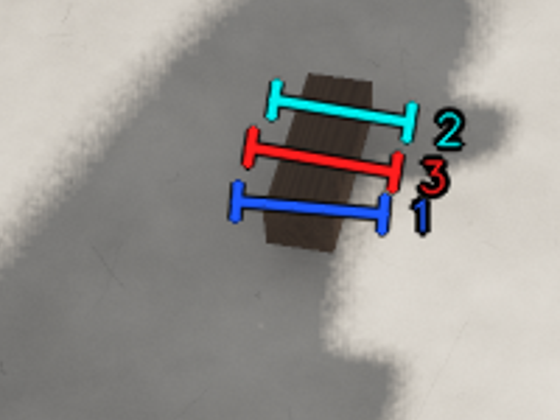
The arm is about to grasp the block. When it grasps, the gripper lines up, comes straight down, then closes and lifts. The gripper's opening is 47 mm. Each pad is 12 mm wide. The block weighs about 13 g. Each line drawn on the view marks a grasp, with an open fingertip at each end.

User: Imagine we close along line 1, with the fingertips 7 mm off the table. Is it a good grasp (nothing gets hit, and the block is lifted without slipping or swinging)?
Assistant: Yes
